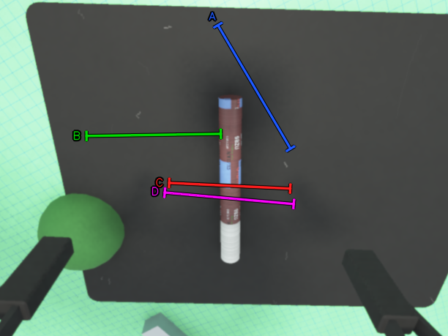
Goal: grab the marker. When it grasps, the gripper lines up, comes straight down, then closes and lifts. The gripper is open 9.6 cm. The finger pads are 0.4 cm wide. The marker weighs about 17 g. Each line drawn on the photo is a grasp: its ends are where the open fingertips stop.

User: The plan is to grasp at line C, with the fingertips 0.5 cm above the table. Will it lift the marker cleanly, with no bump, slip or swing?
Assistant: Yes.
